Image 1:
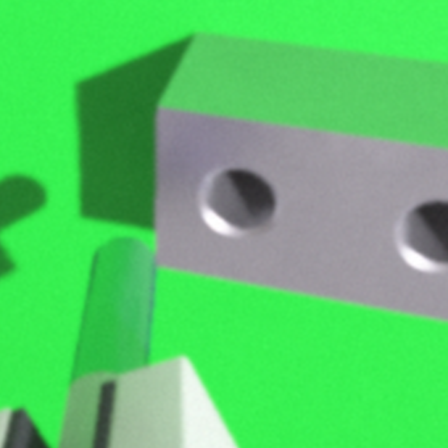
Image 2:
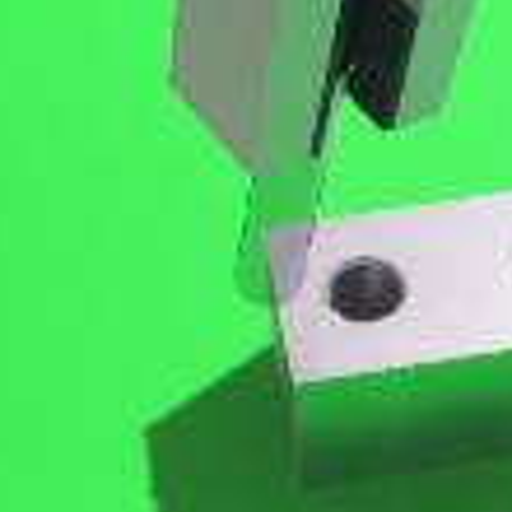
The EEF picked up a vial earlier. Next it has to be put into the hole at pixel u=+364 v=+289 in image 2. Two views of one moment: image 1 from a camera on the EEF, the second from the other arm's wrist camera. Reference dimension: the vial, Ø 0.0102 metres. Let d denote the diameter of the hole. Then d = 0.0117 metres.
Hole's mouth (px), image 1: [239, 202]
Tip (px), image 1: [125, 260]
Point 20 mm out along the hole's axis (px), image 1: [213, 281]
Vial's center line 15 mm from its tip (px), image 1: [116, 325]
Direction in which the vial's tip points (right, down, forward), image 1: [0.08, -0.42, 0.90]
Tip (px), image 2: [266, 284]
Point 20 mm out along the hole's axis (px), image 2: [361, 203]
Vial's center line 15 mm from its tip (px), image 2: [281, 213]
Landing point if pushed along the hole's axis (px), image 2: [271, 334]
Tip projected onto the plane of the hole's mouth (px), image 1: [145, 216]
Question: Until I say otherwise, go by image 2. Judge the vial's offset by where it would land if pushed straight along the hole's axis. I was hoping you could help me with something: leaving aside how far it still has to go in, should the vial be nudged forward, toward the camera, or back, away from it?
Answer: back
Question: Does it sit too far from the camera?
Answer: No.
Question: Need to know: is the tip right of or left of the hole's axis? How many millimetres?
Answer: 15 mm left
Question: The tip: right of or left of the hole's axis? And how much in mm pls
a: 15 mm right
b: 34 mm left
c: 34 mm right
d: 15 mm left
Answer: d
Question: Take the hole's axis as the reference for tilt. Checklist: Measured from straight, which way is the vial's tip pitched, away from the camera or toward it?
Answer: The tip is pitched 3° toward the camera.
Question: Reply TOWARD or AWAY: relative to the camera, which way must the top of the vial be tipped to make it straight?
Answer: TOWARD
